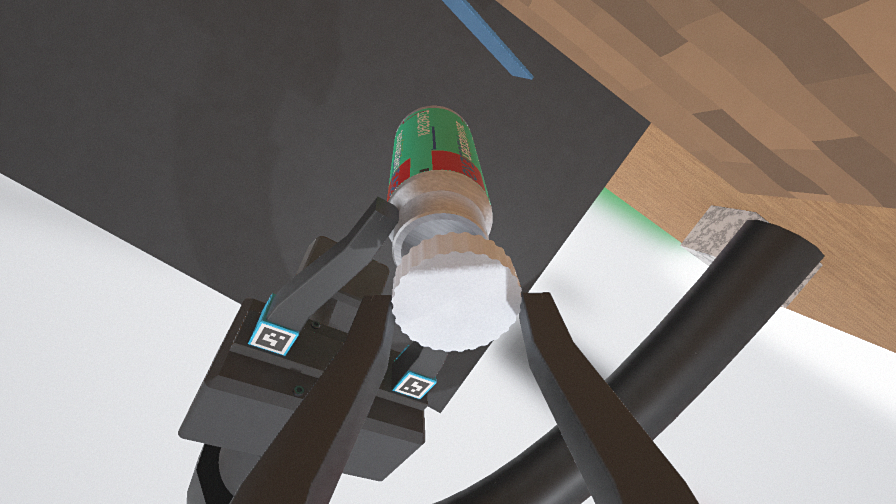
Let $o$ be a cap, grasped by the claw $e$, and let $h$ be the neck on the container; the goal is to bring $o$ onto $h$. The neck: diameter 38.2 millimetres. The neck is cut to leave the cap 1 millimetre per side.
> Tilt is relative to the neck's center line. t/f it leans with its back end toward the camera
true
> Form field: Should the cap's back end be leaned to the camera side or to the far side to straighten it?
The back end should be leaned 5° to the far side.
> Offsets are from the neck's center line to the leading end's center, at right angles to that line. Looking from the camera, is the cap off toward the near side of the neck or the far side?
Far side
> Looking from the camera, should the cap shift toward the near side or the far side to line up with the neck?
Near side
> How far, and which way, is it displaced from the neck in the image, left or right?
4.0 mm right
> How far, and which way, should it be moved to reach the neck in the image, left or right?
4.0 mm left
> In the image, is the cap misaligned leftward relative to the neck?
No
